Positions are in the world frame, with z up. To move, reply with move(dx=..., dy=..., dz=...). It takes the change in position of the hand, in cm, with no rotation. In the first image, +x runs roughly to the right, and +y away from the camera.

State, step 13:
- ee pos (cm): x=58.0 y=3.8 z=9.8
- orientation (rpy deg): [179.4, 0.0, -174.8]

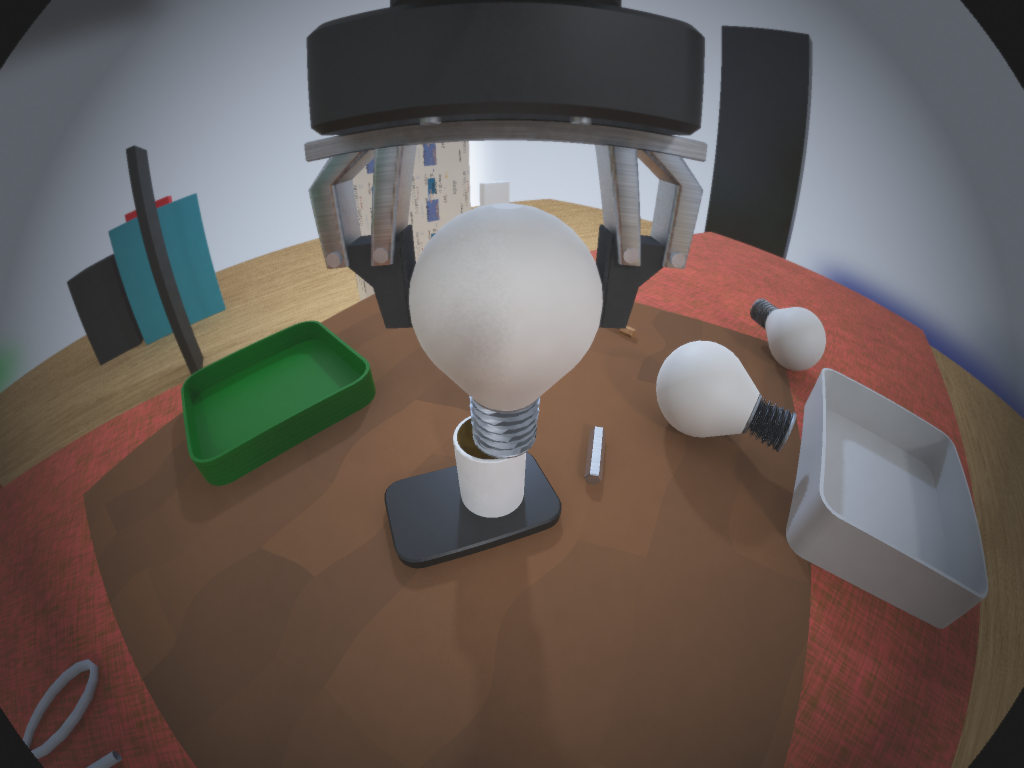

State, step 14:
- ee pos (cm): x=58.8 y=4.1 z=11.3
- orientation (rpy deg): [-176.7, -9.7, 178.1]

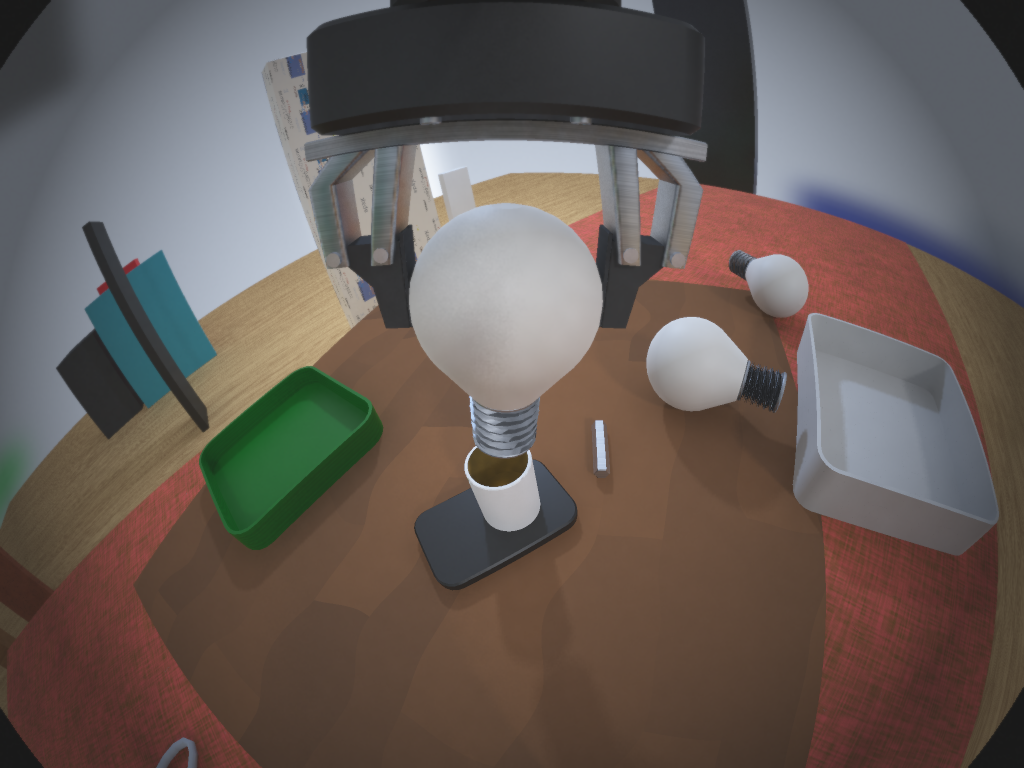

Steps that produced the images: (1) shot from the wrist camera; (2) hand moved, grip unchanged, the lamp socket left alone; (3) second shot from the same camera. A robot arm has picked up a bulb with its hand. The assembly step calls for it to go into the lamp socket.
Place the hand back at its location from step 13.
move(dx=-0.8, dy=-0.3, dz=-1.5)
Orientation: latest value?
[-176.7, -9.7, 178.1]
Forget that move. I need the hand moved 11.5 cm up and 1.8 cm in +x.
move(dx=1.8, dy=0.0, dz=11.5)
